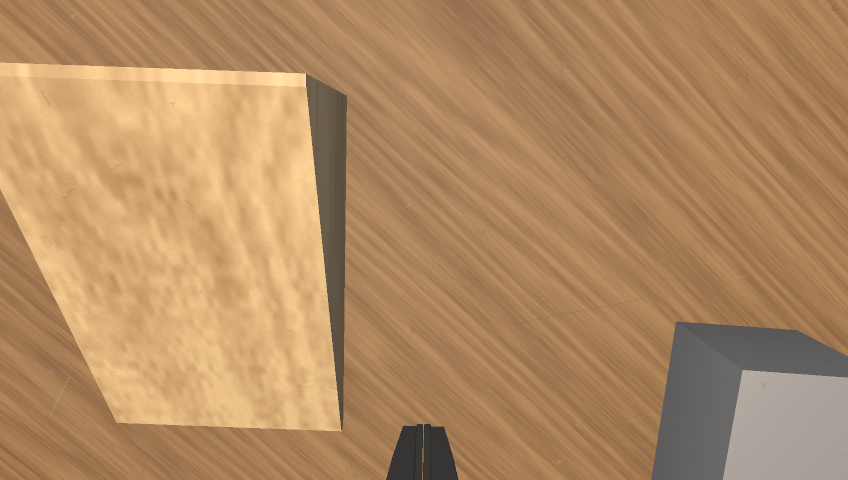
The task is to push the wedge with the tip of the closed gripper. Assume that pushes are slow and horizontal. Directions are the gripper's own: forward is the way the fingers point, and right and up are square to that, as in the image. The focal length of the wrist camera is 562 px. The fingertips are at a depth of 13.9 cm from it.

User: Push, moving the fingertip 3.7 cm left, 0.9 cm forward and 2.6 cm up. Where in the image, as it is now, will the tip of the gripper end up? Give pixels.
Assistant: (271, 327)

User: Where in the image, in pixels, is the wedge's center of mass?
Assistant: (203, 225)

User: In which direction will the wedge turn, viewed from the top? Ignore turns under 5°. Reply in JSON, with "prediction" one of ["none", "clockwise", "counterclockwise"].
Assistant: {"prediction": "clockwise"}
